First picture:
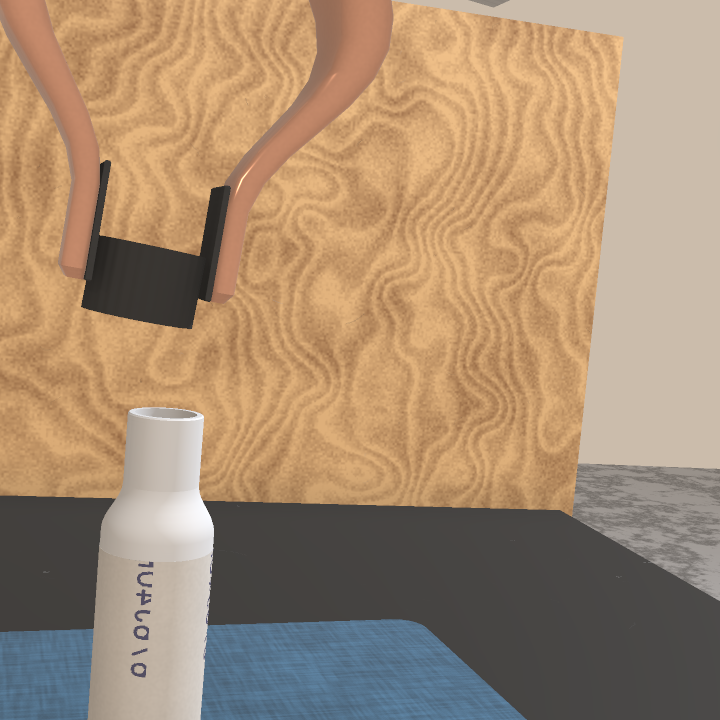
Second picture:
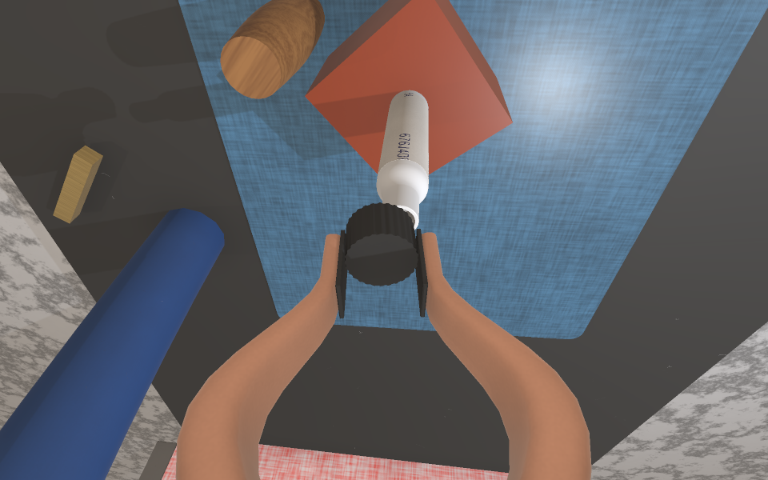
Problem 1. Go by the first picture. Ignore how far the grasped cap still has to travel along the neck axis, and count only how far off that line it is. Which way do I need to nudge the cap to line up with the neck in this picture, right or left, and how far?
Right, 6.7 mm
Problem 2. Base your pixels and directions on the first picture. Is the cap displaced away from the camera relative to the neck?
Yes
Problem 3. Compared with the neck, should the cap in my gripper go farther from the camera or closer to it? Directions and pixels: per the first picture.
It should go closer to the camera.
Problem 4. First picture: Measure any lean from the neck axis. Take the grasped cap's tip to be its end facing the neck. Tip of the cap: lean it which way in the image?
Right
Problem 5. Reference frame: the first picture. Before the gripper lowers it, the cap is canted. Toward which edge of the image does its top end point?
Right
